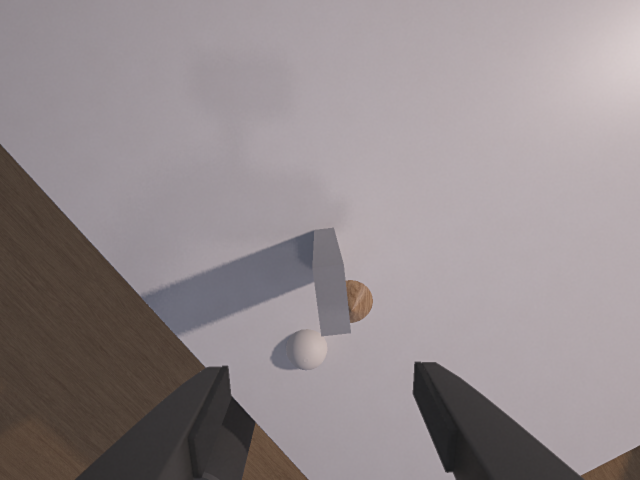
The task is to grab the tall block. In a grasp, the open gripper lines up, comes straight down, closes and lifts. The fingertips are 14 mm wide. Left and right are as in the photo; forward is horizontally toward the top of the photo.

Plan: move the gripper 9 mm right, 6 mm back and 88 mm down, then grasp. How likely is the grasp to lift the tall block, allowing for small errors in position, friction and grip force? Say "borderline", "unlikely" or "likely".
likely

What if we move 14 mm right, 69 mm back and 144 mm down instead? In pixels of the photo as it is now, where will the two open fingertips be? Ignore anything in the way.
[297, 338] and [373, 336]

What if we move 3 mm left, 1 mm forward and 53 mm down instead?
[252, 311] and [377, 308]
